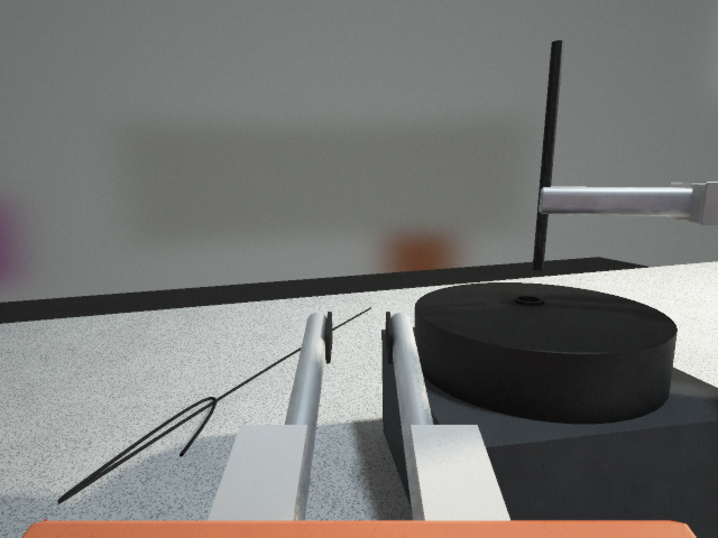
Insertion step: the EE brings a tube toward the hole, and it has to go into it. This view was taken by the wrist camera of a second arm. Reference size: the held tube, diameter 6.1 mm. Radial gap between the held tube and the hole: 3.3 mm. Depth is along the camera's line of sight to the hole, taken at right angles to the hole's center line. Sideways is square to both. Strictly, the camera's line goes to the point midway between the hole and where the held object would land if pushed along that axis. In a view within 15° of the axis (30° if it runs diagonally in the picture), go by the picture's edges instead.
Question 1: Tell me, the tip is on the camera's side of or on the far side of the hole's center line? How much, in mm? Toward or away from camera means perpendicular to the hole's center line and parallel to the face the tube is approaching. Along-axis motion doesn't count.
Unclear from this view: probably between 4.0 mm to the camera's side and 8.0 mm to the far side. I'd look again from closer, or from another side.

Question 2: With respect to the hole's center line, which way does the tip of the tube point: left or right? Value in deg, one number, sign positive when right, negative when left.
-1.4

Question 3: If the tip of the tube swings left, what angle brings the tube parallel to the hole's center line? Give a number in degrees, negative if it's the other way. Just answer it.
-1.4
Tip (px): [537, 269]
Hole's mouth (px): [529, 298]
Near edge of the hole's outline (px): [529, 301]
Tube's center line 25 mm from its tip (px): [541, 227]
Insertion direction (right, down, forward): [0.02, 0.98, 0.19]
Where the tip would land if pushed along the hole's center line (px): [536, 298]
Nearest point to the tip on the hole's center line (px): [530, 270]
